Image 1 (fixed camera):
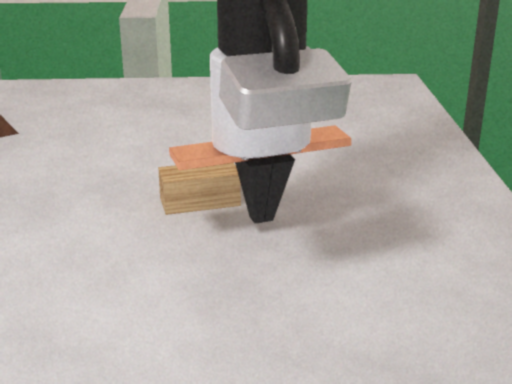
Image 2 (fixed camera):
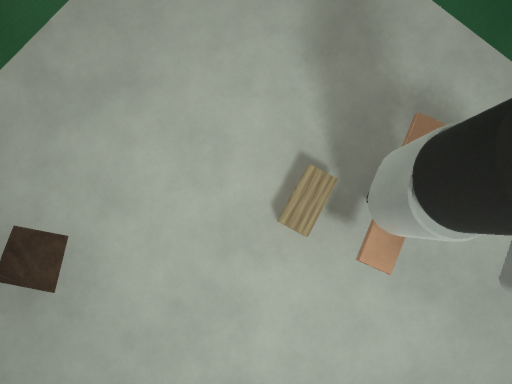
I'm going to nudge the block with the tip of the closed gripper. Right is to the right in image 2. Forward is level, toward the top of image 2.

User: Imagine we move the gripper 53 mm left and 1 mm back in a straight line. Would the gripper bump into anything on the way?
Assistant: Yes.
